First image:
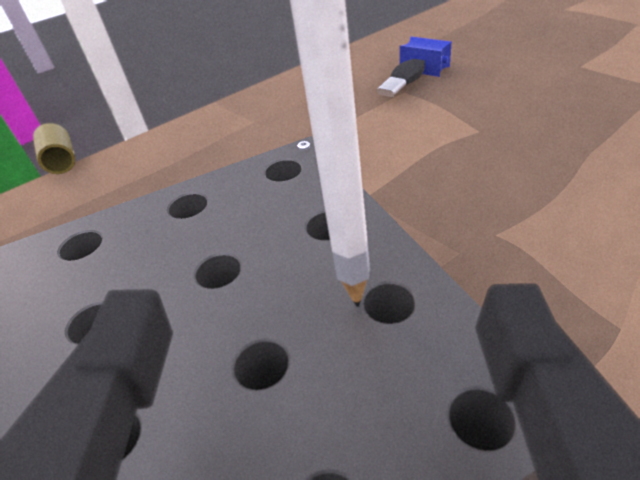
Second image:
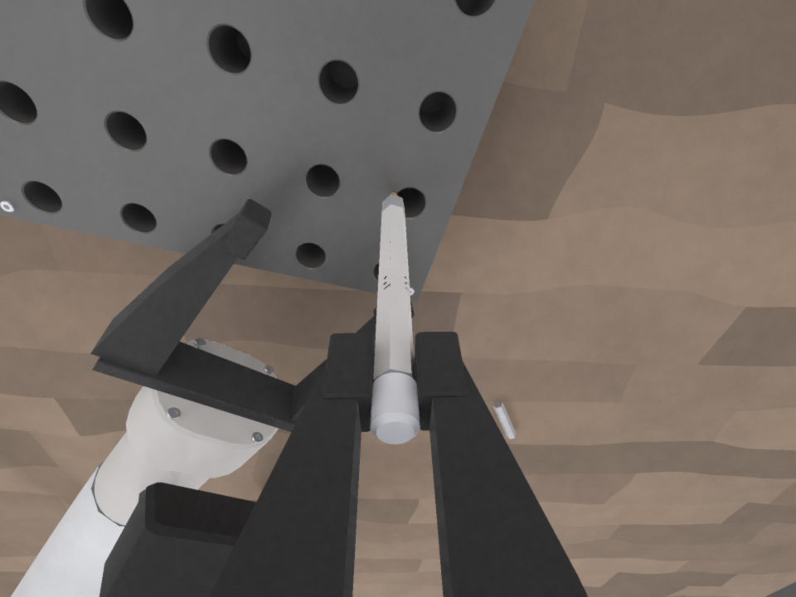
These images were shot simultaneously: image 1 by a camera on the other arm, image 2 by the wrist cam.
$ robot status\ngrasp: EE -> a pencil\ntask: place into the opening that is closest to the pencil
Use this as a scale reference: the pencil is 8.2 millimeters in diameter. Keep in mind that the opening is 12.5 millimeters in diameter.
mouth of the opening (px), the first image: (389, 301)
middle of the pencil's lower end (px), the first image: (357, 305)
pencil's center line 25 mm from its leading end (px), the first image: (347, 228)
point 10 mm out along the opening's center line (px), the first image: (388, 274)
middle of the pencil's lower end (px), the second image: (393, 192)
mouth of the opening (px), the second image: (409, 203)
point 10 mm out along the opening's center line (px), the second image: (410, 215)
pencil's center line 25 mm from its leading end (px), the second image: (393, 221)
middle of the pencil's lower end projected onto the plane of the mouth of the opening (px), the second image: (393, 192)
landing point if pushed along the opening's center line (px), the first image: (357, 306)
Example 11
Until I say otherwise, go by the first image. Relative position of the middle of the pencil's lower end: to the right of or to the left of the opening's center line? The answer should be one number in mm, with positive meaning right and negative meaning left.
-7.6
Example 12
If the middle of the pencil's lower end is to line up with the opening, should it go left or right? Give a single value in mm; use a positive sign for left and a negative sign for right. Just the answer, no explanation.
-7.6
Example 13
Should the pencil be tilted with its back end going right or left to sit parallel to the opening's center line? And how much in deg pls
1° right
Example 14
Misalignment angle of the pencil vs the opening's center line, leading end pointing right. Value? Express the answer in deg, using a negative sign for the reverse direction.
1
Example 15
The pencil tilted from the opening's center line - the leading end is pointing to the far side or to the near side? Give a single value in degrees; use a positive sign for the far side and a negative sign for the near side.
-1
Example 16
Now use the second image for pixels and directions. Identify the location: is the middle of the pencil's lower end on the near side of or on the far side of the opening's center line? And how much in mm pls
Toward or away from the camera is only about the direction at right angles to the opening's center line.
4.9 mm to the near side
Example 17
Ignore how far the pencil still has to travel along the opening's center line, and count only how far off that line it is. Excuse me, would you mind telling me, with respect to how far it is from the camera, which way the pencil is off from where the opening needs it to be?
Too near the camera
